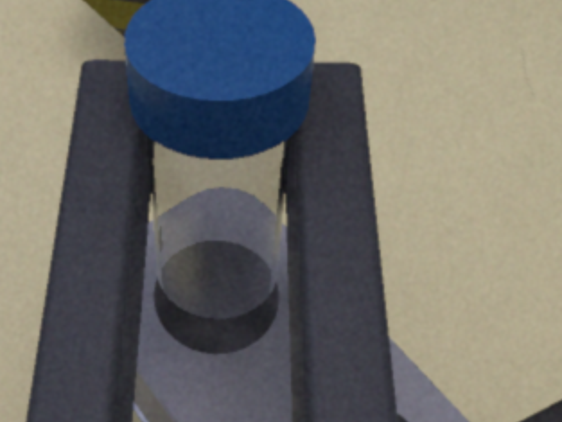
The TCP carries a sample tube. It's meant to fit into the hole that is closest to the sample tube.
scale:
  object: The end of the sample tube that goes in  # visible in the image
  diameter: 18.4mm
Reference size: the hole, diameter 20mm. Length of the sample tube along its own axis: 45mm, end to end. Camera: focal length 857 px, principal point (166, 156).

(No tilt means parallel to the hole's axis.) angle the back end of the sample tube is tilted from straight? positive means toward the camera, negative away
-9°
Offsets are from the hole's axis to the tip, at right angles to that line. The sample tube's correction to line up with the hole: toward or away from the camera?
Toward
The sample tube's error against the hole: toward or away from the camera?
Away
